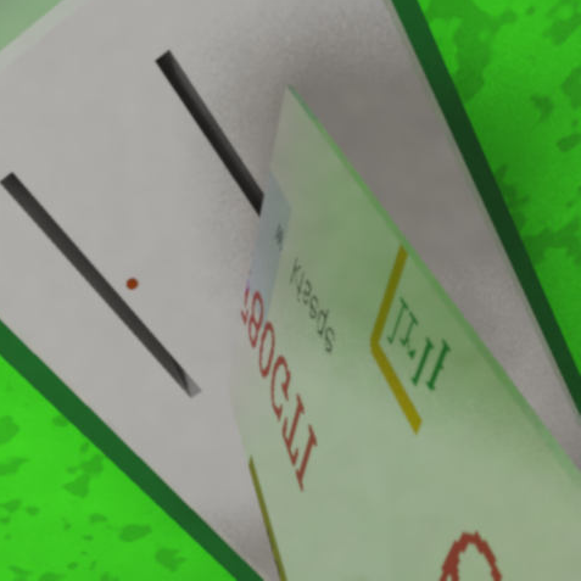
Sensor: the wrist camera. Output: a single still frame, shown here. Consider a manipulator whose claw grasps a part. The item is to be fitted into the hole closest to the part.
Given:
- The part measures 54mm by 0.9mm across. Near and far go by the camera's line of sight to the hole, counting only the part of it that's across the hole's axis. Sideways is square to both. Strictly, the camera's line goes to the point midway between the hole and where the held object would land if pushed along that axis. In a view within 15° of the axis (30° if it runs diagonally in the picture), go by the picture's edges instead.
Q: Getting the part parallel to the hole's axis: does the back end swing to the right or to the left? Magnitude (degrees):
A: right, 9 degrees
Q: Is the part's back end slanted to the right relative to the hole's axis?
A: no
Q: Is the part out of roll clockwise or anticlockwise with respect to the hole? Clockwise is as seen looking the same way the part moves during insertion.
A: clockwise
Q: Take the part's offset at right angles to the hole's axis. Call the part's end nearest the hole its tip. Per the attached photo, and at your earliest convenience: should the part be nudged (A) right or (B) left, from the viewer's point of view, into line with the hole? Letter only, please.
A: A
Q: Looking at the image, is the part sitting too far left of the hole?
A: Yes
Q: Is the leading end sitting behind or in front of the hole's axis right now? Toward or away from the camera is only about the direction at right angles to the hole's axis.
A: behind
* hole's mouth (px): (254, 195)
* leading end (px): (255, 254)
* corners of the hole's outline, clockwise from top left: (154, 60), (169, 49), (334, 302), (322, 310)
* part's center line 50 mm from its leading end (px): (361, 513)
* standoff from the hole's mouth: 5.8 mm
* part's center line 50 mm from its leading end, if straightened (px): (442, 488)
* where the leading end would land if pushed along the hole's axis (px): (241, 237)
